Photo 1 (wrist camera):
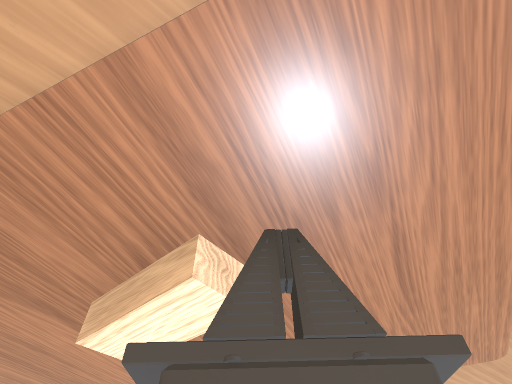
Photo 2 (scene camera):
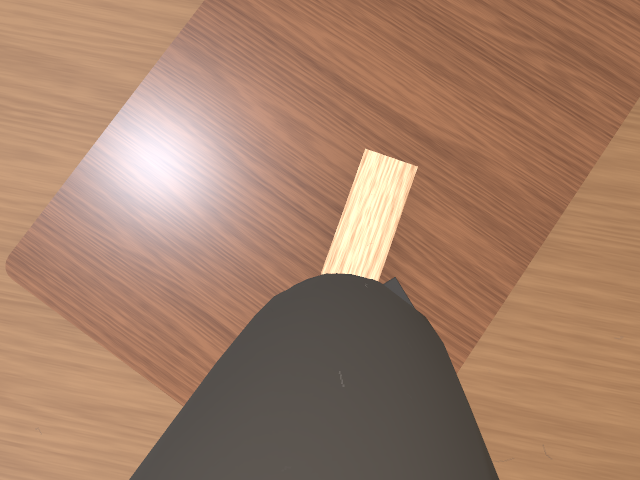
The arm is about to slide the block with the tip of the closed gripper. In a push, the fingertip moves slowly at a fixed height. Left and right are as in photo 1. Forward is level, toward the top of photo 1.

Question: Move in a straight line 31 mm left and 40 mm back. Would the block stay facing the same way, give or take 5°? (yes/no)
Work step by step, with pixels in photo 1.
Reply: The push goes from (280, 236) to (213, 291).
In photo 1, it goes mostly left.
The center of mass is at (163, 306). Projected to the push's height, it's at (164, 302).
The push's line passes below the center of mass.
Pushing left, below the center of mass, turns it clockwise.
Answer: no

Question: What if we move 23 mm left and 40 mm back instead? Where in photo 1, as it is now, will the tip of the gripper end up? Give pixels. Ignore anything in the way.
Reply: (229, 292)

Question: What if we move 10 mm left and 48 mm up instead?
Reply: (258, 360)

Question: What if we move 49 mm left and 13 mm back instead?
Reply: (164, 257)

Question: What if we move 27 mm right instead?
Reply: (345, 235)
